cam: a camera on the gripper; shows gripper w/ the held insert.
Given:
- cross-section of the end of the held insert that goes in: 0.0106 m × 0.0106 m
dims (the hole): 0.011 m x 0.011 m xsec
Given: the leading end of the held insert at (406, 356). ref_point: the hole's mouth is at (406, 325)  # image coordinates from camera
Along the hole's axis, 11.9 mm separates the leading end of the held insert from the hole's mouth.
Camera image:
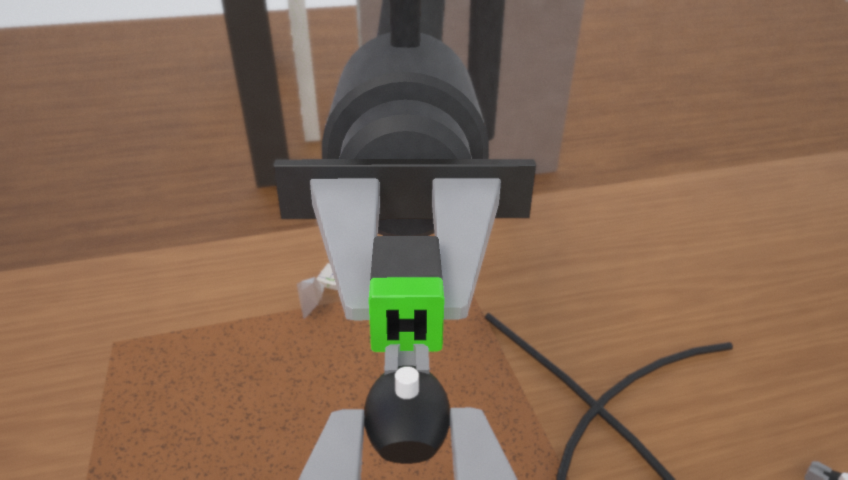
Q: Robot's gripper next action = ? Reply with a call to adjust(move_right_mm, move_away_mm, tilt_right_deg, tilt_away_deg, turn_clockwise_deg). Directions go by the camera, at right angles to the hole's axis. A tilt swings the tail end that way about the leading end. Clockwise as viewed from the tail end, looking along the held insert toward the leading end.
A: adjust(0.0, 0.0, 0, 0, 0)

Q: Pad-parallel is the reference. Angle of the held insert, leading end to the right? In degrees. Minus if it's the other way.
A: 0.0
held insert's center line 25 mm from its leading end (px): (407, 436)
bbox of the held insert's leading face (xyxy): [390, 344, 422, 367]
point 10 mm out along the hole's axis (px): (406, 350)
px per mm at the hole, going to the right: 3.7
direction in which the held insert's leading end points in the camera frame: [-0.03, -0.54, 0.84]
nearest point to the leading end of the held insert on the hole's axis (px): (406, 356)
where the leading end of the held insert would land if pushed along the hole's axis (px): (406, 325)
